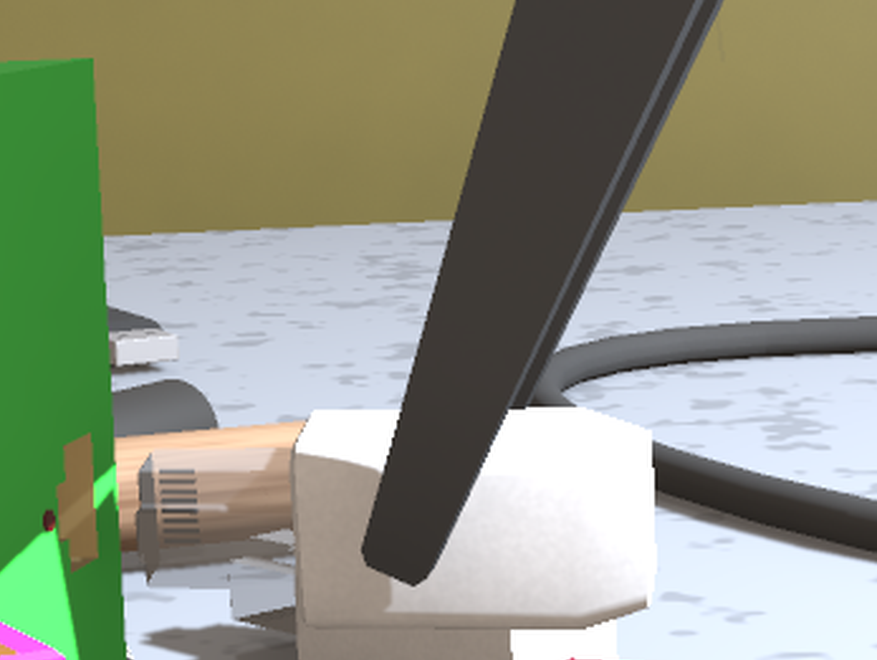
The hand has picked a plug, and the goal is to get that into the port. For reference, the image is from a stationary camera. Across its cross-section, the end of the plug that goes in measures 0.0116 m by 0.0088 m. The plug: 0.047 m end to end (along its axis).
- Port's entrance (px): (81, 502)
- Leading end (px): (149, 518)
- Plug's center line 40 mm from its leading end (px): (576, 518)
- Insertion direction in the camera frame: [-0.93, 0.00, 0.37]
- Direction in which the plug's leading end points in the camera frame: [-0.97, 0.01, 0.25]
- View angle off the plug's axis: 77°
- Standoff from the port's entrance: 4.6 mm
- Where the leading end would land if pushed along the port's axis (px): (103, 517)
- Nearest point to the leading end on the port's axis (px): (127, 503)
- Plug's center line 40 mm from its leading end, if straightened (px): (567, 525)

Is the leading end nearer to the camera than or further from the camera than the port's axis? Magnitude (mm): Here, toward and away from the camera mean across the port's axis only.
Further, 5.9 mm

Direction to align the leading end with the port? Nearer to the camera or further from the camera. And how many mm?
Nearer, 5.9 mm

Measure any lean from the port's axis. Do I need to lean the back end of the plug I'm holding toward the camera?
Yes.

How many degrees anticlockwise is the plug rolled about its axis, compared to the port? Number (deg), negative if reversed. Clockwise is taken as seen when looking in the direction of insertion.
8

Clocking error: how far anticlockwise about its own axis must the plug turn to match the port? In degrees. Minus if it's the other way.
-8
